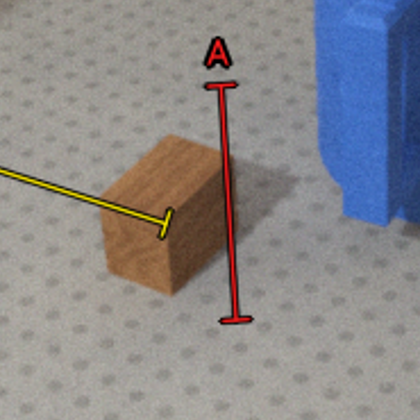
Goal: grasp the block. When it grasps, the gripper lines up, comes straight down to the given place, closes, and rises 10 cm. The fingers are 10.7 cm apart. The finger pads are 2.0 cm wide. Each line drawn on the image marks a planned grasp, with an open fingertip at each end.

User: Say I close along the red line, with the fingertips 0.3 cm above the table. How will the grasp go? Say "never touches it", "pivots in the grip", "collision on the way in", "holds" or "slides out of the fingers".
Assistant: slides out of the fingers
